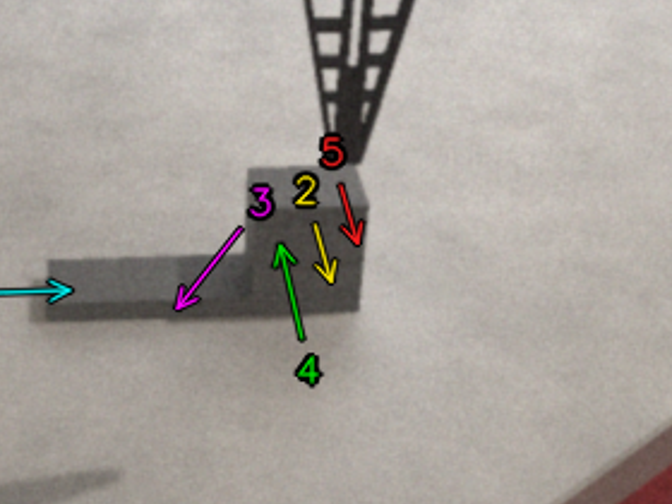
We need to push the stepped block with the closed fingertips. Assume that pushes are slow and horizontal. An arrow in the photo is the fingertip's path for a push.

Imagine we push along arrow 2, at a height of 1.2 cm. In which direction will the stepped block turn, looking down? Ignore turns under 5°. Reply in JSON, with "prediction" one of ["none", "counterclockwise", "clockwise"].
{"prediction": "clockwise"}
